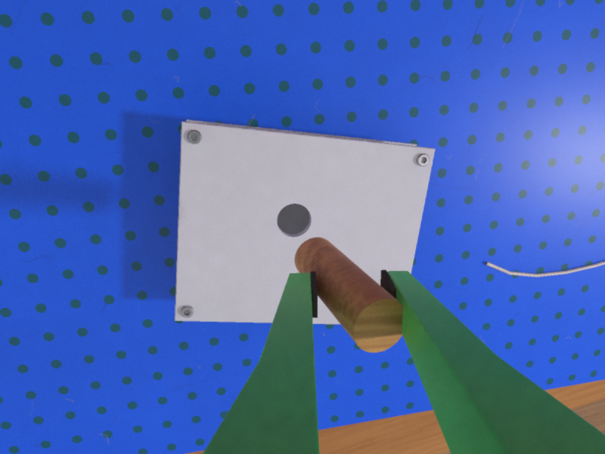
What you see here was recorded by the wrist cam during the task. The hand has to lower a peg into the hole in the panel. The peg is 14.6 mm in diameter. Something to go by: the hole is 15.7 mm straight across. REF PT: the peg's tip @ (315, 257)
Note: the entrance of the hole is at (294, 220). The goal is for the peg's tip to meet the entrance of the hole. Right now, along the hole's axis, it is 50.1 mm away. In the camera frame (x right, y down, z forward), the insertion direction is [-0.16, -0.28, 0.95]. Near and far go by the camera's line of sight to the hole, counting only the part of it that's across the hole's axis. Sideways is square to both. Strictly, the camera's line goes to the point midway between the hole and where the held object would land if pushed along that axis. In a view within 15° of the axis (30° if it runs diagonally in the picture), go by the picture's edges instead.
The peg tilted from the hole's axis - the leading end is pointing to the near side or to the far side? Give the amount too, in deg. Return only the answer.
5.9 degrees to the near side

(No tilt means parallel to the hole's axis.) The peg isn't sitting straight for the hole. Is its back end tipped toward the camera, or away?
Away

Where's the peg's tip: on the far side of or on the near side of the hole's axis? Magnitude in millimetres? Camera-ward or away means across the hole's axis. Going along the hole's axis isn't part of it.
0.7 mm to the near side

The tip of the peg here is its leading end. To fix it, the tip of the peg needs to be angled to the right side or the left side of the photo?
It needs to be angled to the right side.

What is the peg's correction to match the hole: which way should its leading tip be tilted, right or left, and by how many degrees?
Right, 7.8 degrees
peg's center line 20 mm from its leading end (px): (338, 282)
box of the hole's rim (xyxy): [277, 203, 311, 237]
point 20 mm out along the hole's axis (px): (301, 233)
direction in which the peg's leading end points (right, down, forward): [-0.32, -0.30, 0.90]
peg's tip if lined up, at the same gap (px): (315, 259)
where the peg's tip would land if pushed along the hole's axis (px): (294, 218)
